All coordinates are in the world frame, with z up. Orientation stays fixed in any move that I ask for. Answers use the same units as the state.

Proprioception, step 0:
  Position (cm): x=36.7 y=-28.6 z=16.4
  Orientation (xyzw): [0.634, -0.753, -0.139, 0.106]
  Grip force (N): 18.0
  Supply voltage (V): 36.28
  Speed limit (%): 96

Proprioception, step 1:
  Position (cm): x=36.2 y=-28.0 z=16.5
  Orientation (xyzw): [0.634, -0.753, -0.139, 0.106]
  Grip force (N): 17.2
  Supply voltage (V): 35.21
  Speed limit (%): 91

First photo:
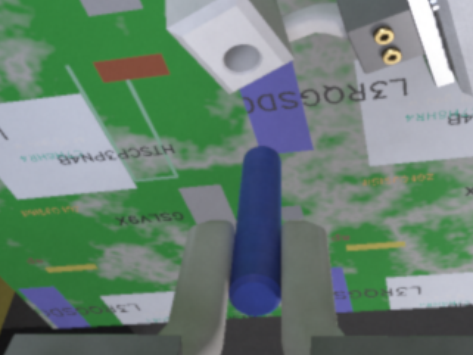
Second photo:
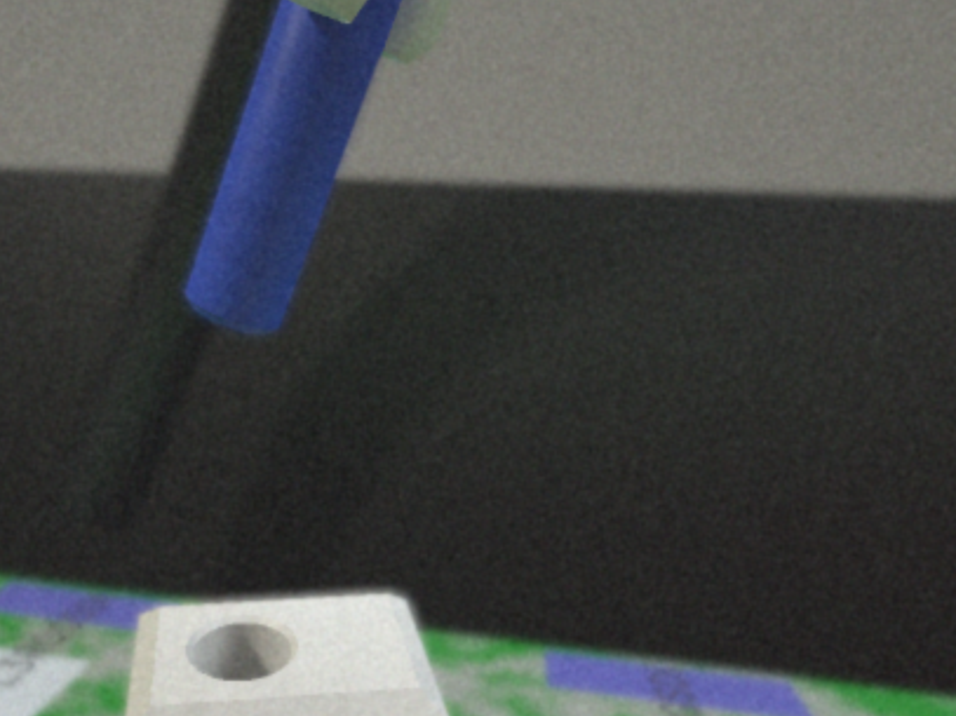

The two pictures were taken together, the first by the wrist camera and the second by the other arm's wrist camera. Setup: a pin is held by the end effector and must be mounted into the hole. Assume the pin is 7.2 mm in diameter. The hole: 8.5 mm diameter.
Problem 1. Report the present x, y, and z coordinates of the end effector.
x=36.2 y=-28.0 z=16.5
